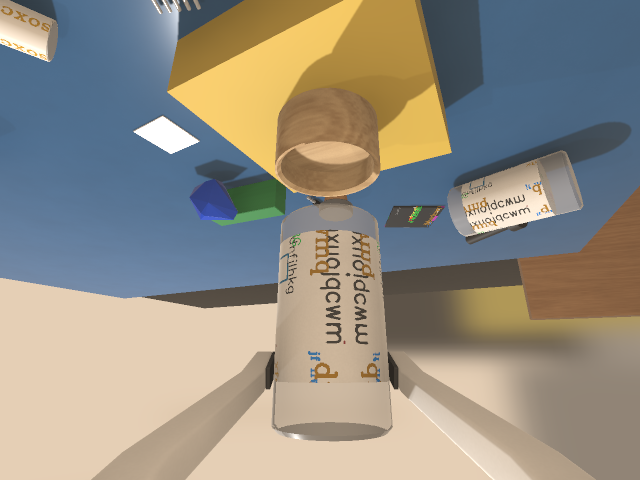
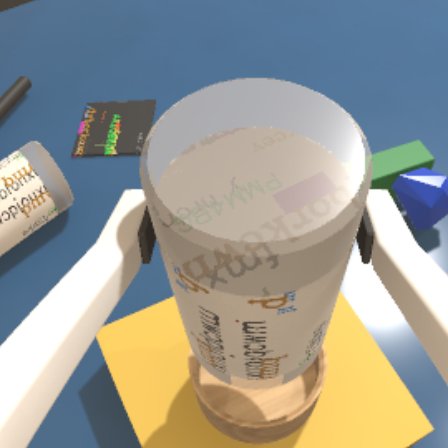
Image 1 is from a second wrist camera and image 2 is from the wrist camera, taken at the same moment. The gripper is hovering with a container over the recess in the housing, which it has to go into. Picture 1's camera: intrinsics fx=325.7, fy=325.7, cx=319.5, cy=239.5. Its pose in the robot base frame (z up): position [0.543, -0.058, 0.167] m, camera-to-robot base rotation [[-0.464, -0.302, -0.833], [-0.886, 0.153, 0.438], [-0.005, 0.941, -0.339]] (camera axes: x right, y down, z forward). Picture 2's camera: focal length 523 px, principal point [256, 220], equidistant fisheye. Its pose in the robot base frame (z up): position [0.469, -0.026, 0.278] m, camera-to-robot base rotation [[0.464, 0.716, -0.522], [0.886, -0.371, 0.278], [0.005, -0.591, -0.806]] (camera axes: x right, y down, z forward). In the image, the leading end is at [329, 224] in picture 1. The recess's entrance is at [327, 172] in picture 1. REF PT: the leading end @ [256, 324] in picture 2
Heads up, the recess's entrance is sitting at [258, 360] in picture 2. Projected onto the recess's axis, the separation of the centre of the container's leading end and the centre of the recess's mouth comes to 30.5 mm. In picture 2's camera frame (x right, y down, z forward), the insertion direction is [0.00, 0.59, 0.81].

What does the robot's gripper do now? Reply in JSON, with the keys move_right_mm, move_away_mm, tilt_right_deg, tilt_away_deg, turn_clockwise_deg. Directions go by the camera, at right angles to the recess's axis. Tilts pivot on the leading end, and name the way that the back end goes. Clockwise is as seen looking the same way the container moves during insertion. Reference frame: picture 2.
{"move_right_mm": 1.0, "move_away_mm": -2.7, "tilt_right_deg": 0, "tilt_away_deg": 2, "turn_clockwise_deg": 0}
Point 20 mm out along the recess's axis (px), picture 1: [327, 204]
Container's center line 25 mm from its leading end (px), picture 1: [329, 268]
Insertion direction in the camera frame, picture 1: [0.00, -0.94, 0.34]
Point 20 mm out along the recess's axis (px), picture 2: [258, 342]
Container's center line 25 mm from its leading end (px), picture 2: [256, 295]
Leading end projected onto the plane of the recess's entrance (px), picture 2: [255, 354]
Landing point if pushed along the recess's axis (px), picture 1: [329, 175]
